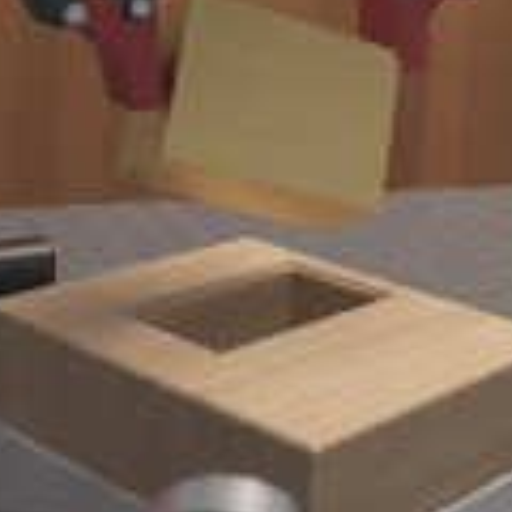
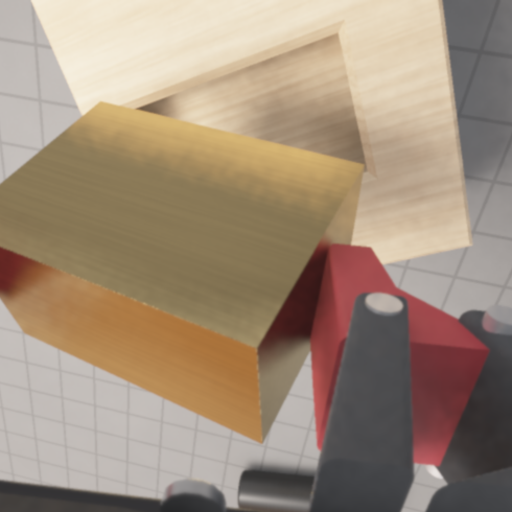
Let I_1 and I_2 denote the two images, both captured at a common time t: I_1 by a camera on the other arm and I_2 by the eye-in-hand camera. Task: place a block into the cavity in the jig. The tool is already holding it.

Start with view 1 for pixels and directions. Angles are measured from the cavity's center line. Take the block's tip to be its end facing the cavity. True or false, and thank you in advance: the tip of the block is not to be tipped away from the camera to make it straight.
False

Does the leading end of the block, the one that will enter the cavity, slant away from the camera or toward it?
toward

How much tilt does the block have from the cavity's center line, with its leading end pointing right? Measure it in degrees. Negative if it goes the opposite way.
-6

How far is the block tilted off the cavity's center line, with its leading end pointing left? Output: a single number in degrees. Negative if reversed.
6

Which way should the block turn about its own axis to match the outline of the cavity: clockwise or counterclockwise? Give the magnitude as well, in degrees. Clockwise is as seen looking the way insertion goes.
23 deg counterclockwise

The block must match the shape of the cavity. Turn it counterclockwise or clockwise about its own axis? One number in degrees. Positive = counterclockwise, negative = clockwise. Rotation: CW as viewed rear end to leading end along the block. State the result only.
23

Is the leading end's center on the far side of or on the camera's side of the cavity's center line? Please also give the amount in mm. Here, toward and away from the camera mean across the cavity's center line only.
4 mm to the far side

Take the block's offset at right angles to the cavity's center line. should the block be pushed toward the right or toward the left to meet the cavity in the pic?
toward the right
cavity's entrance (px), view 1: (260, 301)
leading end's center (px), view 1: (247, 196)
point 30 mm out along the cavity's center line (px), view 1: (266, 181)
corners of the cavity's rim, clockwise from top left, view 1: (123, 310), (293, 263), (387, 294), (219, 349)
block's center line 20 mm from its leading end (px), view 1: (260, 118)
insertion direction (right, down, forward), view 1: [-0.06, 0.99, 0.13]
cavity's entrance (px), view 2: (238, 144)
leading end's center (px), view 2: (226, 194)
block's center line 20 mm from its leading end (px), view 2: (177, 255)
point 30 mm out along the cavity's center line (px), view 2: (210, 174)
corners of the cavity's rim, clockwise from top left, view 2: (113, 116), (338, 32), (368, 173), (161, 230)
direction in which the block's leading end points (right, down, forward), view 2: [0.47, -0.72, 0.51]
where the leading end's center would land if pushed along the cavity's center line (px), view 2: (246, 166)
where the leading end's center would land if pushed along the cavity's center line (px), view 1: (242, 296)
